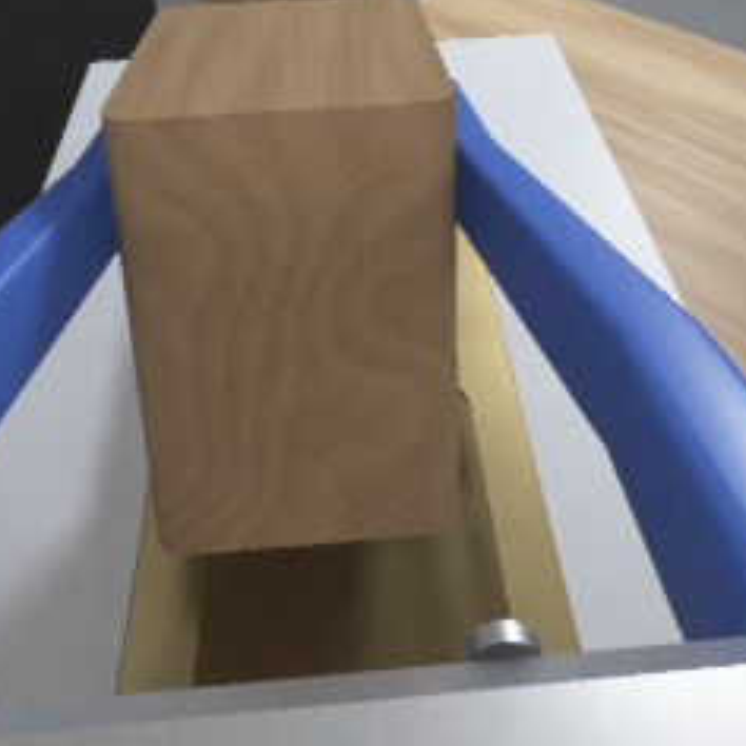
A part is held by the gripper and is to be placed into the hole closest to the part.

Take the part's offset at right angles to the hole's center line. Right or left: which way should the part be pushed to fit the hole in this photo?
It should be pushed to the right.

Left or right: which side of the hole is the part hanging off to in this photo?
left

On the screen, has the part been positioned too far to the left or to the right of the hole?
It has been positioned too far to the left.

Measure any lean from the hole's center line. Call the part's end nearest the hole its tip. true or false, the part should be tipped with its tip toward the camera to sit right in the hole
false

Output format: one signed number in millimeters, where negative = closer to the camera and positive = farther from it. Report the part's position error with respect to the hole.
18.0
